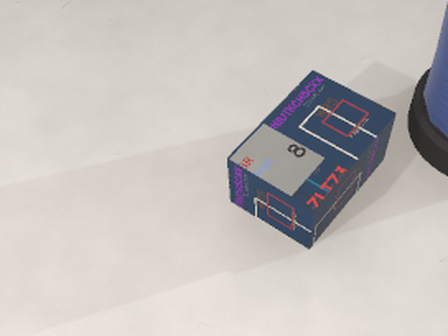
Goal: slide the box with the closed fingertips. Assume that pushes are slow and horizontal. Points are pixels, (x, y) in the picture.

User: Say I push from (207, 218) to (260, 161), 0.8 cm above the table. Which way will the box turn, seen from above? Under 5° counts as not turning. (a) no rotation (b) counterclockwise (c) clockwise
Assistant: c
